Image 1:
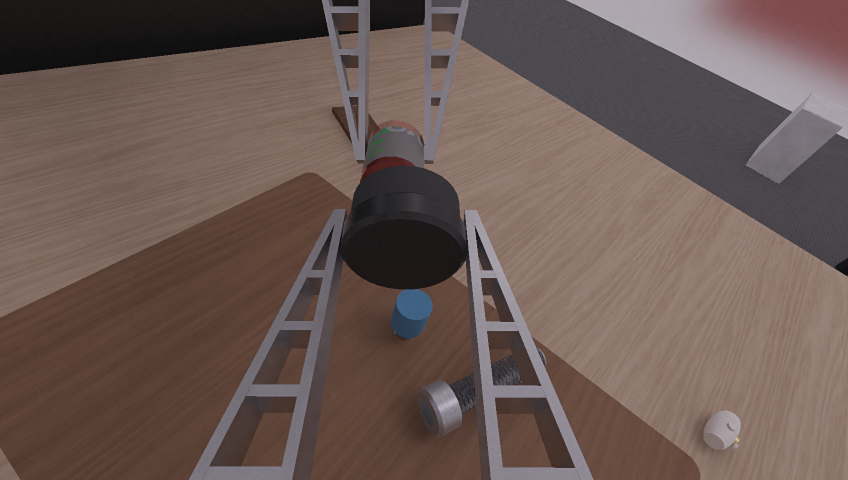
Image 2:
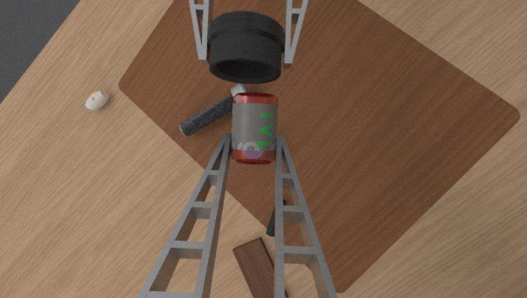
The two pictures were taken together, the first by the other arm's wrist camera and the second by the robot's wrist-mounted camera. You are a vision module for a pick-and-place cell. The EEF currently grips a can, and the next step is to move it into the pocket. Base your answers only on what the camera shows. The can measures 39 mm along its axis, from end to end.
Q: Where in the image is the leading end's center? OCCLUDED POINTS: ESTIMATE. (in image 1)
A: [391, 192]
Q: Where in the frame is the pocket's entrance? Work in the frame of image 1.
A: [406, 206]
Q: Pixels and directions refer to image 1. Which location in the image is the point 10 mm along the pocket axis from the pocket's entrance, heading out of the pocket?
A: [406, 188]
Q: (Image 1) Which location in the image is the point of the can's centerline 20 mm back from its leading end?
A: [394, 165]
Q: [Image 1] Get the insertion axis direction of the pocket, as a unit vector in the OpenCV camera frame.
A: [0.00, 0.77, -0.63]
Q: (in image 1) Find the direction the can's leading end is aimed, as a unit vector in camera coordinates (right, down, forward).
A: [-0.01, 0.68, -0.73]
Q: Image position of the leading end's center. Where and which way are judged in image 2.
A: [255, 95]
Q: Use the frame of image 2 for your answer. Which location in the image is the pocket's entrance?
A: [245, 73]
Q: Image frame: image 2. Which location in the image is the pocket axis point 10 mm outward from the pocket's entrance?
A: [244, 90]
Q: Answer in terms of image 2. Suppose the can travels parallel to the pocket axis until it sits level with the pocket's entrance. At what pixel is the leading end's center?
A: [256, 75]
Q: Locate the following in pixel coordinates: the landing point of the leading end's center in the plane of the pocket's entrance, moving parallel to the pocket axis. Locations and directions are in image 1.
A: [389, 213]
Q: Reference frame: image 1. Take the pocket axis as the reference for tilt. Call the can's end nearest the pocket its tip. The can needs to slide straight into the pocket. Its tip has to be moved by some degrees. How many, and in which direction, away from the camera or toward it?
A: 8 degrees, away from the camera.
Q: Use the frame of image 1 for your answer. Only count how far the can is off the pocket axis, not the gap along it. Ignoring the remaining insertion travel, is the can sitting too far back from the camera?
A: Yes.
